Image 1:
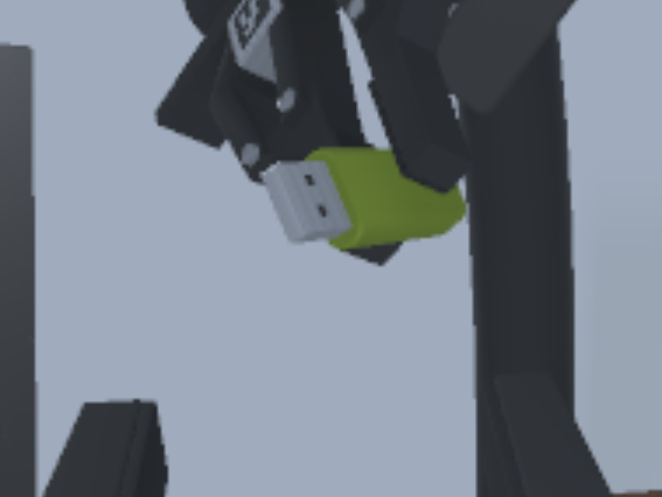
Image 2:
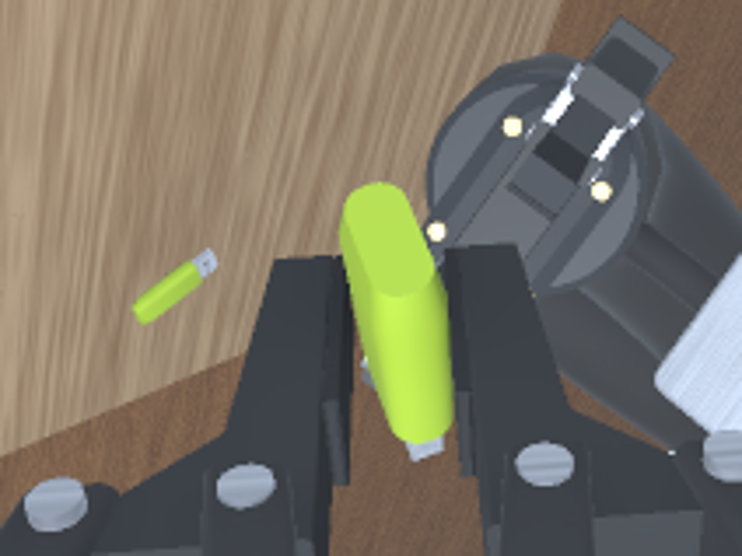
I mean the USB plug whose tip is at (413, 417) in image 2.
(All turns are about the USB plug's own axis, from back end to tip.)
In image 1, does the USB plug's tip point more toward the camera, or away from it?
Toward
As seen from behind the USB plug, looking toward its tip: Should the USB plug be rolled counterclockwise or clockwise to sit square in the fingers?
Clockwise
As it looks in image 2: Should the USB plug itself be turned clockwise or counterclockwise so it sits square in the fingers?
Clockwise
